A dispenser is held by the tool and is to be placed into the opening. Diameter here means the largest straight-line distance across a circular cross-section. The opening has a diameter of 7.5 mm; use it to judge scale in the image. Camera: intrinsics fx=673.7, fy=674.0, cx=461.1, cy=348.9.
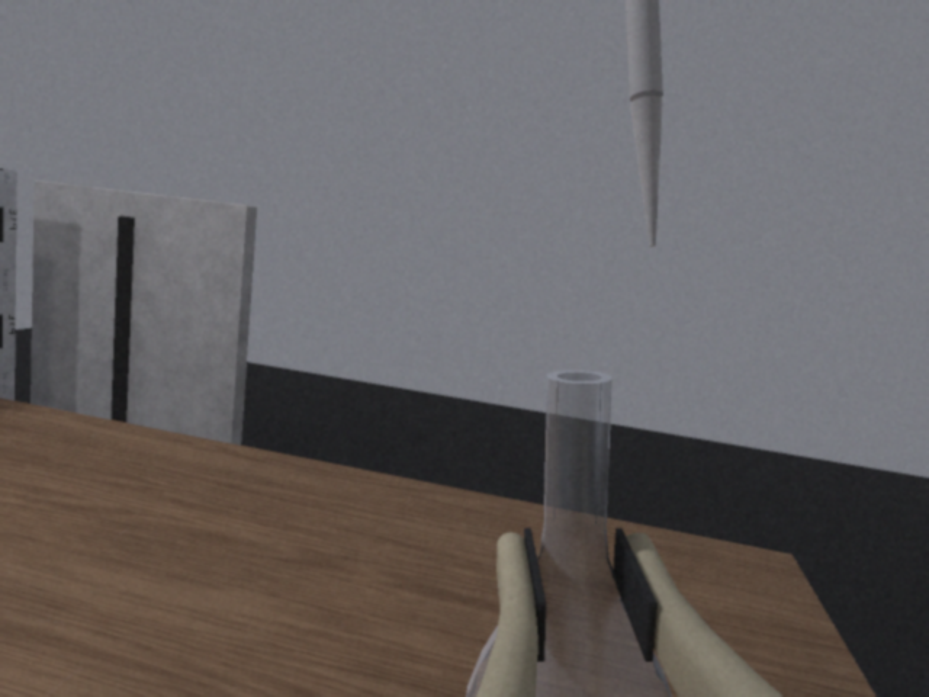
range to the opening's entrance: 11.6 cm
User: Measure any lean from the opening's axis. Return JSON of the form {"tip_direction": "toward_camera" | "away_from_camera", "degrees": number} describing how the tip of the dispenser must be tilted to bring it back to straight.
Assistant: {"tip_direction": "away_from_camera", "degrees": 11.2}
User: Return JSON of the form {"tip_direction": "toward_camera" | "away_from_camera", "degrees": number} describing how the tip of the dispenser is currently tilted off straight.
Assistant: {"tip_direction": "toward_camera", "degrees": 11.2}
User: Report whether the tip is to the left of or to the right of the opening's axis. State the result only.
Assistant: right
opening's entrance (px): x=579, y=376
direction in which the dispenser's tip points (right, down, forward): [0.03, 1.00, -0.04]
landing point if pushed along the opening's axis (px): x=646, y=365
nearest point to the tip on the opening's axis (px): x=583, y=246
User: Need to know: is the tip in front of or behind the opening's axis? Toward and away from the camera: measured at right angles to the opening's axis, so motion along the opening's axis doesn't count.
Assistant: behind
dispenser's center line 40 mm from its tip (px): x=643, y=25
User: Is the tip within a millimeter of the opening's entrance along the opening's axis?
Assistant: no
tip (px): x=652, y=245
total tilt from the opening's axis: 12.1°
